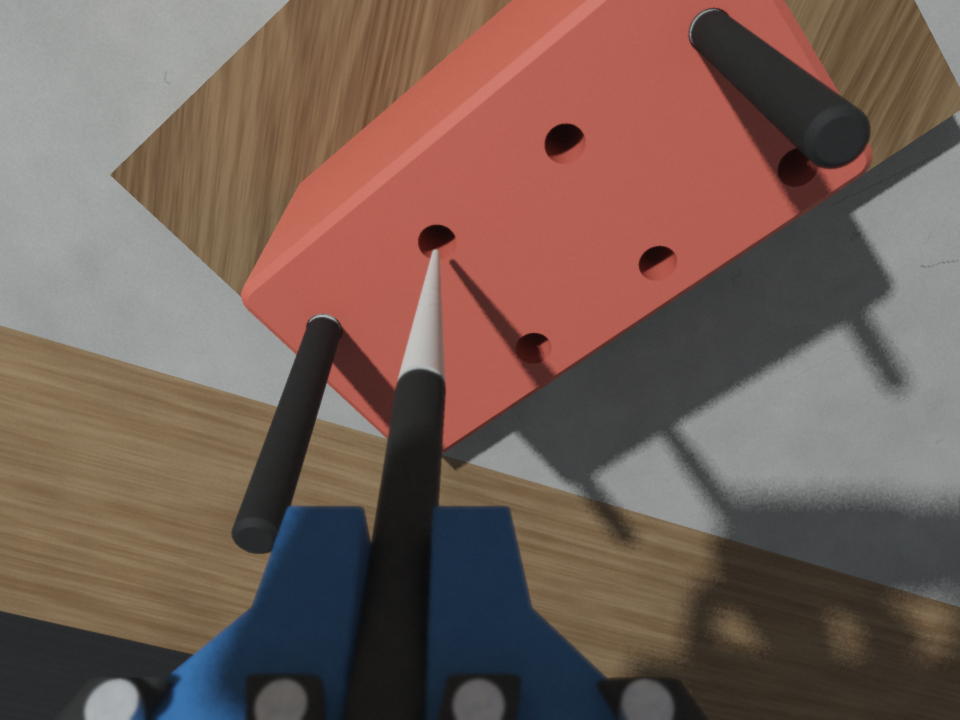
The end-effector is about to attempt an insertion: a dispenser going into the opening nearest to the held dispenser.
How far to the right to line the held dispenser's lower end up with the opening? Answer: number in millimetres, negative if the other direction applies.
0
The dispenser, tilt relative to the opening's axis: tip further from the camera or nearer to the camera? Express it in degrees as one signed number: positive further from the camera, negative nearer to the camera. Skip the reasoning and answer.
1
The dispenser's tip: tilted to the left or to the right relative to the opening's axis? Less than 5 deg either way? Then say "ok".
ok
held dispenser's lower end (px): (435, 252)
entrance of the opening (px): (437, 242)
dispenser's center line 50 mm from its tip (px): (421, 385)
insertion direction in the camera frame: [0.01, -0.52, 0.85]
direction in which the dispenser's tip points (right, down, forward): [0.00, -0.51, 0.86]
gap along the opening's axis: 5 mm
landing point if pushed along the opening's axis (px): (437, 242)
